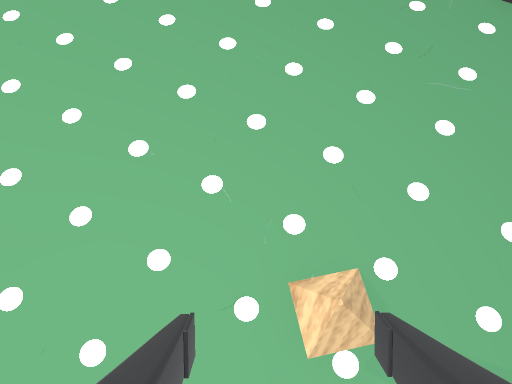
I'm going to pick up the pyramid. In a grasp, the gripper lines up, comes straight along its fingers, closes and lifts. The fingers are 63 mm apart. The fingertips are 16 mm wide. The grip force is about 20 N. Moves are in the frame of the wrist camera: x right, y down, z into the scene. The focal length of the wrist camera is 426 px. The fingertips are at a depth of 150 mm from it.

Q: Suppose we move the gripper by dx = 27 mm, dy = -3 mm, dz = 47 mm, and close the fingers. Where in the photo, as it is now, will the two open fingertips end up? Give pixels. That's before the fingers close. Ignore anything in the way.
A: [267, 294] and [403, 293]

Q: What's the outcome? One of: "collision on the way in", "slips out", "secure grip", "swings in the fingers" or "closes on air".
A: slips out
